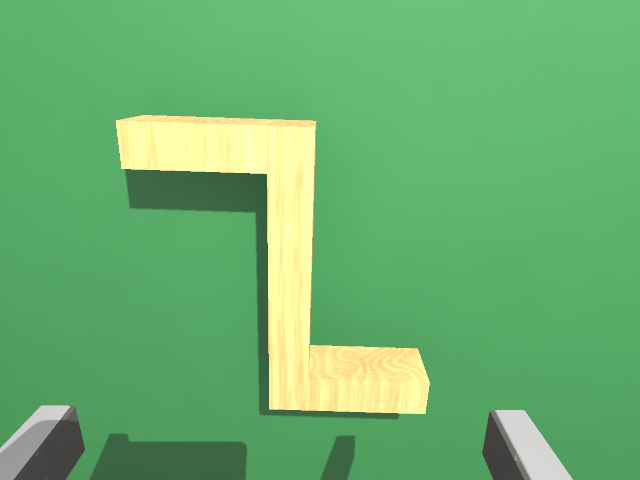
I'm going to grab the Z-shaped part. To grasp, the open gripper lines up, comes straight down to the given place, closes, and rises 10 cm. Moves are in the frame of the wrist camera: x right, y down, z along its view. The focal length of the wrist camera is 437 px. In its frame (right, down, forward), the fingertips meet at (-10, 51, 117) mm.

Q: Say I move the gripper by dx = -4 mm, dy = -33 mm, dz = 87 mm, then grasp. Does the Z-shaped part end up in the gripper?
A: Yes.
